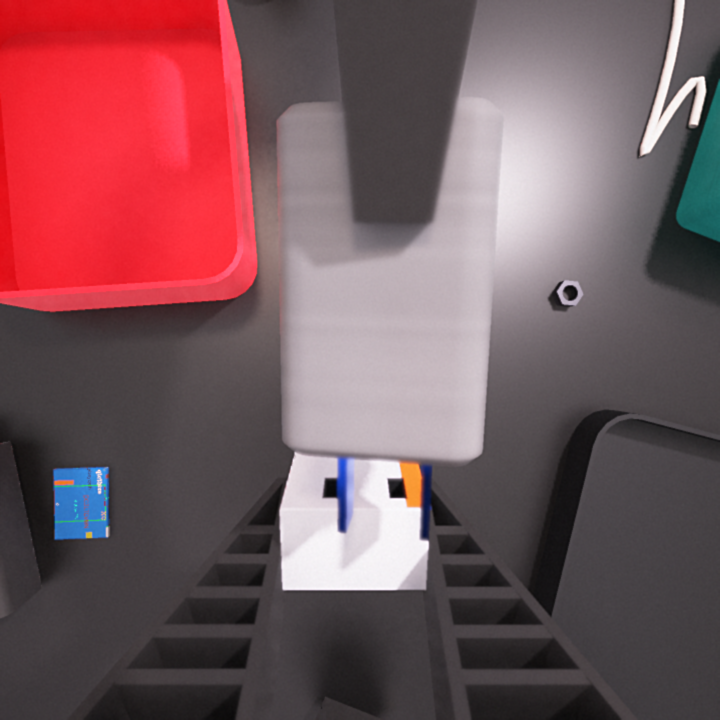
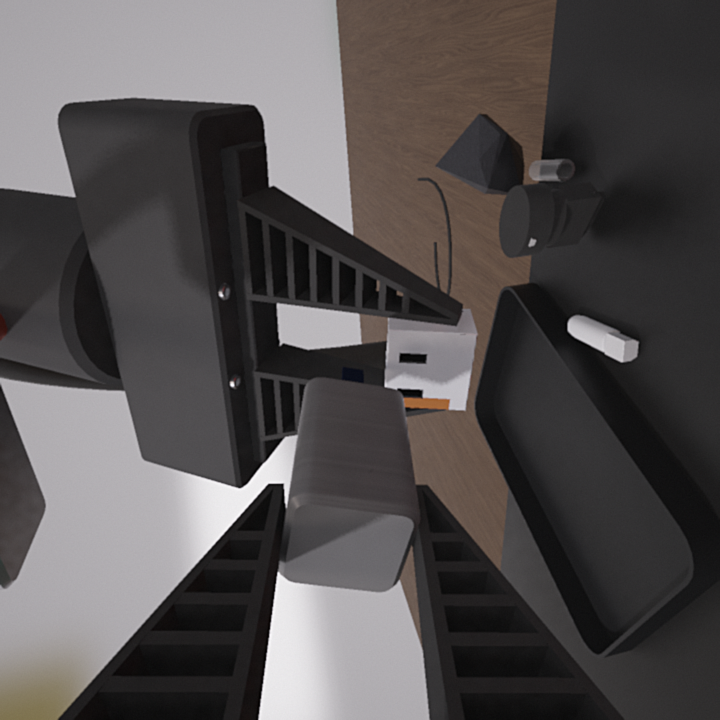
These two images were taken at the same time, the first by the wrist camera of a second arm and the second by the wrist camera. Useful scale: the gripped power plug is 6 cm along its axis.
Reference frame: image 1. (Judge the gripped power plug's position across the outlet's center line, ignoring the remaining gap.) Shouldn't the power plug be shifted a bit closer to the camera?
No
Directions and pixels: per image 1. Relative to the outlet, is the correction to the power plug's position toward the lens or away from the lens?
Away from the lens
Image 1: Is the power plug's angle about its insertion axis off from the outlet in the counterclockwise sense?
No.
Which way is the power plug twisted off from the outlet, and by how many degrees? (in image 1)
Clockwise, 9°
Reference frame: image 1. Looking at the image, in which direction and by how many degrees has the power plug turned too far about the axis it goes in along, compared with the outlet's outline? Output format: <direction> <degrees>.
clockwise 9
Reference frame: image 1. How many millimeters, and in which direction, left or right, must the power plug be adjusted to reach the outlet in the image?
3.7 mm, left
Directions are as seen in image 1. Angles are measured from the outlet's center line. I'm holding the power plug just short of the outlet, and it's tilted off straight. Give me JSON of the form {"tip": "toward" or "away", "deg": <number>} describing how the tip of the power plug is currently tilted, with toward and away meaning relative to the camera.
{"tip": "toward", "deg": 4}
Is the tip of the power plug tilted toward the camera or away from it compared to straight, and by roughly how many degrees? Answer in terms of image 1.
Toward the camera, 4°
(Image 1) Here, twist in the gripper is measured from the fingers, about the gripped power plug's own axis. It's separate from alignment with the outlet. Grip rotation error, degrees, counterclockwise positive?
-9°
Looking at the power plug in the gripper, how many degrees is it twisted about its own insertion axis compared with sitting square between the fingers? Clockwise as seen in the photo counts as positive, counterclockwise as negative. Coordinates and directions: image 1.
9°
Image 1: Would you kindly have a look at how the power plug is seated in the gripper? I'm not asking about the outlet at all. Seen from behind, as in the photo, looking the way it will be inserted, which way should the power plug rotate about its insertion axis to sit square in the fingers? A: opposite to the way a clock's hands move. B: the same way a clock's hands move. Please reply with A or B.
A
